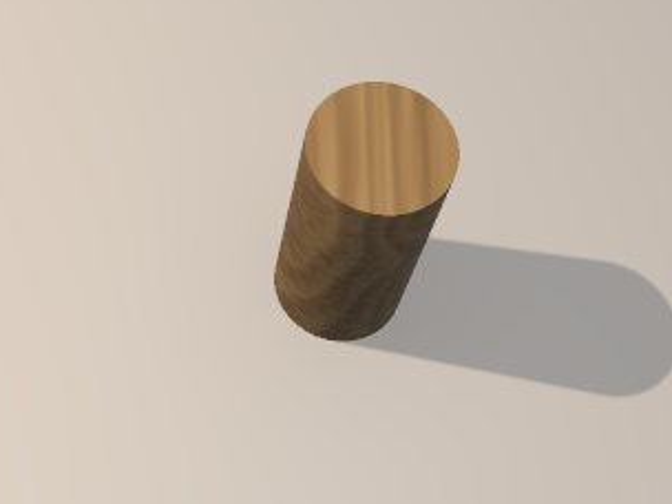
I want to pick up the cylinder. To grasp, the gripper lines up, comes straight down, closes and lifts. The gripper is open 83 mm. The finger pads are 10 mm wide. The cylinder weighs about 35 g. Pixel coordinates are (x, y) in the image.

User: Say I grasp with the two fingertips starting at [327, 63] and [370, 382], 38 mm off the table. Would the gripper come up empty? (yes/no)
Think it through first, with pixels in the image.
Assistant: Way in: clear.
The fingers overlap it by 31 mm from their tips.
Width at the pads: 32 mm
Once gripped, the pads press on it head-on.
Weight: about 35 g
Center of mass: [357, 220], 3 mm horizontally from the middle of where it's gripped
The pads can hold that.
Answer: no
